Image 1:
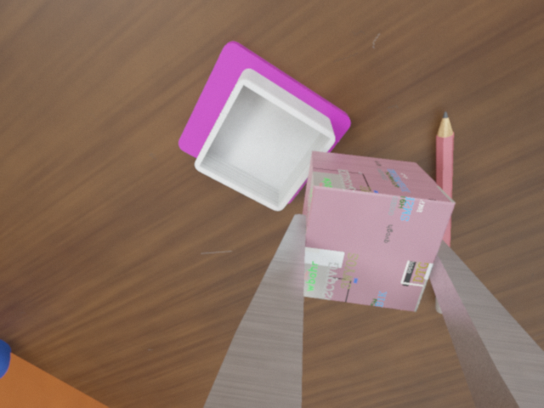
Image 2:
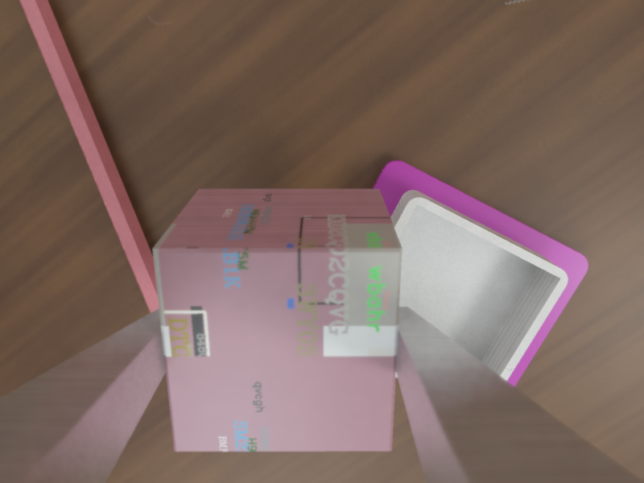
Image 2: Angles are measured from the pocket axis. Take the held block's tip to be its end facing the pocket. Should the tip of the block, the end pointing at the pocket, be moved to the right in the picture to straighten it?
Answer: Yes

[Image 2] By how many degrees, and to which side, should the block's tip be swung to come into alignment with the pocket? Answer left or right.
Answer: 3 degrees, right

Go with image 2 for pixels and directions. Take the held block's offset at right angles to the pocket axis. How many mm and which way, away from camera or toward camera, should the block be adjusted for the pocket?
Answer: 18 mm away from the camera.

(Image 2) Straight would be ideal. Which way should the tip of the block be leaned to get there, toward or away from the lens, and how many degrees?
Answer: Away from the lens, 9°

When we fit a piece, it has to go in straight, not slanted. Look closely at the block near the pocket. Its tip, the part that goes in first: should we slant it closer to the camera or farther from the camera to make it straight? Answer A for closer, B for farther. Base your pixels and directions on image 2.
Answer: B

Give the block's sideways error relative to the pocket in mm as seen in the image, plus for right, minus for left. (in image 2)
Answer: -41 mm

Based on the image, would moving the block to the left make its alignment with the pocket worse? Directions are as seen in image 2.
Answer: Yes

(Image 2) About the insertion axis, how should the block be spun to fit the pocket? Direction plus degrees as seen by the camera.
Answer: CW 27°

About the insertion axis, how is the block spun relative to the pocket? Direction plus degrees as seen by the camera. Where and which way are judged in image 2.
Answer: CCW 27°

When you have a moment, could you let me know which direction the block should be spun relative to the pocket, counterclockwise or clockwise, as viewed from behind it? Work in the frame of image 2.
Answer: Clockwise
